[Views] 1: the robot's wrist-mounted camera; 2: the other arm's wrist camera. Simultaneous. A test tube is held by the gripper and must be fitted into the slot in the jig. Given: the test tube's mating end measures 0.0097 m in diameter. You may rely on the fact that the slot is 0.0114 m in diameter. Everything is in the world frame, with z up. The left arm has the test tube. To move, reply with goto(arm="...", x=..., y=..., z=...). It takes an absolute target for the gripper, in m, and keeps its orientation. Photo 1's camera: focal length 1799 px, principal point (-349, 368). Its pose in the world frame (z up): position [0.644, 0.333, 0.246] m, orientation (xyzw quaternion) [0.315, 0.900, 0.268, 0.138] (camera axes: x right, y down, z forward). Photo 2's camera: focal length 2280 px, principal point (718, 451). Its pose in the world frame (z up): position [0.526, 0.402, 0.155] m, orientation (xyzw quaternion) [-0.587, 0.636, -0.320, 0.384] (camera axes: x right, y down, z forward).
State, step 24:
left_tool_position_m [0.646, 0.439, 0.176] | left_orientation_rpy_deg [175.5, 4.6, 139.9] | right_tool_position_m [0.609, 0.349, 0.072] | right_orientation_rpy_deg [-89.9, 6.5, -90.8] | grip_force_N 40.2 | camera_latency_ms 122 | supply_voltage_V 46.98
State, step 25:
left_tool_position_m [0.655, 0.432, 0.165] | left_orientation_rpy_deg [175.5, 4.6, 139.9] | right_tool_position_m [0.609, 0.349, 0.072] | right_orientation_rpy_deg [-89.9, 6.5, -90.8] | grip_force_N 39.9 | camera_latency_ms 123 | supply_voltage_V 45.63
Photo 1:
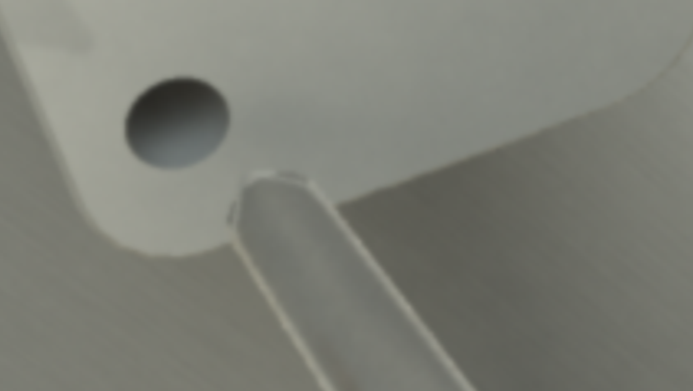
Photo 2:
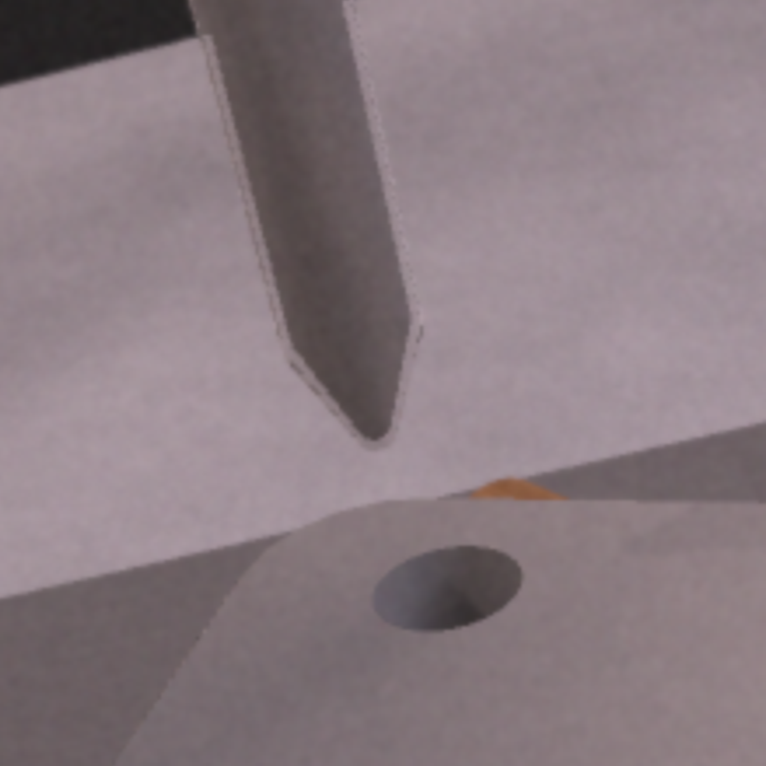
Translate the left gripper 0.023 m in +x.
goto(arm="left", x=0.678, y=0.432, z=0.165)
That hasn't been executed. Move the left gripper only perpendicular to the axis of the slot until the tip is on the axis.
goto(arm="left", x=0.660, y=0.430, z=0.165)
